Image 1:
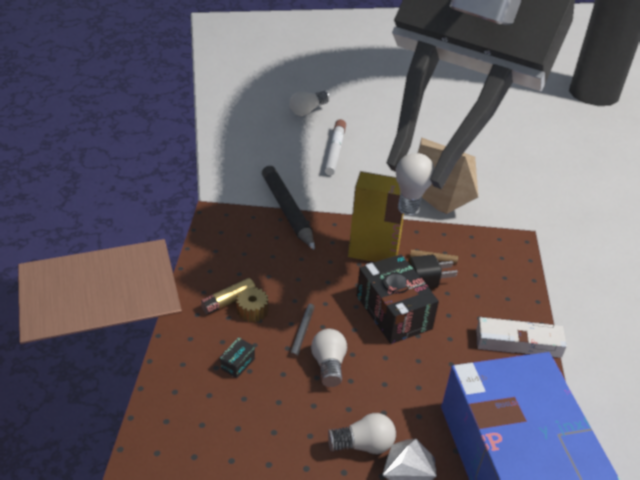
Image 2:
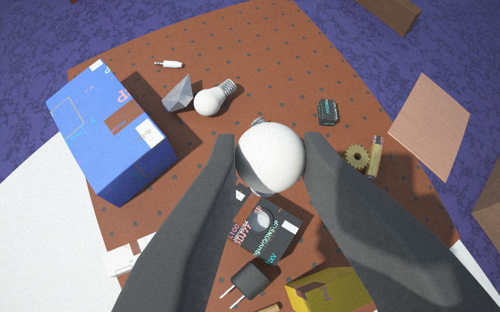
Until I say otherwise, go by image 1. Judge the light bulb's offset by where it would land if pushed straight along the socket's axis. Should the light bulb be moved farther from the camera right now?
Yes
